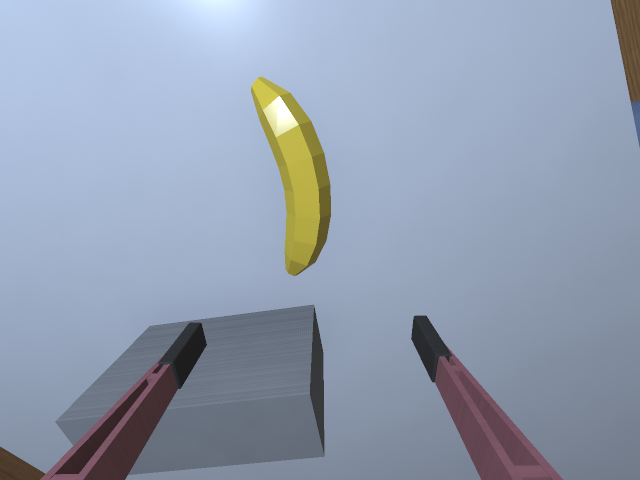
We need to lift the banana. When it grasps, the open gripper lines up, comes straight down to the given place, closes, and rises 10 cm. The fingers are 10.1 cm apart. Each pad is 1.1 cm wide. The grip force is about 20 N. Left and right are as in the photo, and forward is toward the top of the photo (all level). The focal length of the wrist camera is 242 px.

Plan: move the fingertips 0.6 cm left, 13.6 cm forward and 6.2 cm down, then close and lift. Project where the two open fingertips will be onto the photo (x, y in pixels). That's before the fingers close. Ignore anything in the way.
(205, 50) and (392, 40)

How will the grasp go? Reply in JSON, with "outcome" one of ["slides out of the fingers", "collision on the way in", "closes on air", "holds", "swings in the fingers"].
{"outcome": "closes on air"}
